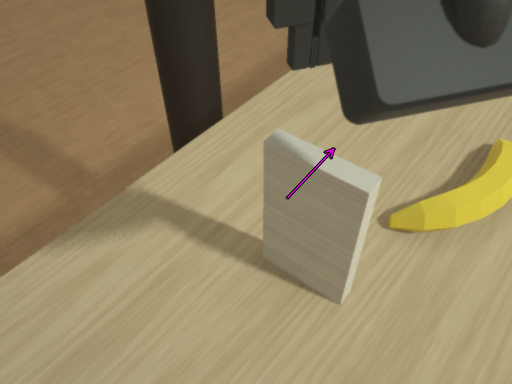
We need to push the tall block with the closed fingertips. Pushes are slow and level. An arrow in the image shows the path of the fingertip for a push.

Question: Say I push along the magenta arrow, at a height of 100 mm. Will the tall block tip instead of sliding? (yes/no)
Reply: yes
